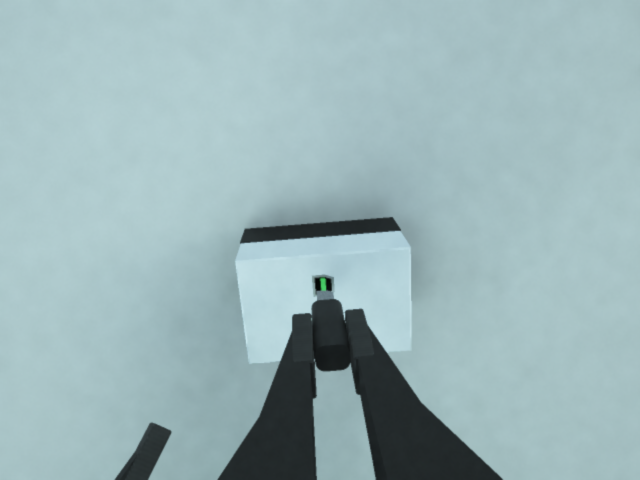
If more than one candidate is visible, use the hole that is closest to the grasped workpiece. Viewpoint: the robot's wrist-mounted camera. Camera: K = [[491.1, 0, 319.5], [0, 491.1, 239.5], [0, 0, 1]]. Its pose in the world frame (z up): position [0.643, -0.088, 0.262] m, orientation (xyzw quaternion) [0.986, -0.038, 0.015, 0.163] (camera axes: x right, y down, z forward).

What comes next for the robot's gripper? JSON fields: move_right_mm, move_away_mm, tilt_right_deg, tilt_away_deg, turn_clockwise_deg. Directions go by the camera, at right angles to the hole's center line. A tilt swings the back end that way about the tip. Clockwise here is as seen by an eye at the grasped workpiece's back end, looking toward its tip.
{"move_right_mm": -0.2, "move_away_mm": 0.2, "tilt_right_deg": 0, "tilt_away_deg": 0, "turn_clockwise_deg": 0}
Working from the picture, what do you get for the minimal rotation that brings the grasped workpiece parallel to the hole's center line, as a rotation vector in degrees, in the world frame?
[0, 0, 0]
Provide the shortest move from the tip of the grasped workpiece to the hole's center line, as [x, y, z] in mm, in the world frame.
[-0.1, -0.2, 0.0]
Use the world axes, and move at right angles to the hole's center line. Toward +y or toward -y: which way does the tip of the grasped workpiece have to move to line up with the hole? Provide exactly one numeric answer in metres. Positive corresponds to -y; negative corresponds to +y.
0.0002
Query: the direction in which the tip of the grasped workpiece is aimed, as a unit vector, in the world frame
[0.00, 0.00, -1.00]
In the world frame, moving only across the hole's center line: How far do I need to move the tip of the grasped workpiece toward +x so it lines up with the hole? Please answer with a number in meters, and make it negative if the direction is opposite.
-0.0001
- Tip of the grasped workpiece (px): (325, 298)
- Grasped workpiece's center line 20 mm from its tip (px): (327, 319)
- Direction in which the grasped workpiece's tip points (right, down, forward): [-0.04, -0.32, 0.95]
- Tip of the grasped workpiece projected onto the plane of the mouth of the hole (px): (323, 285)
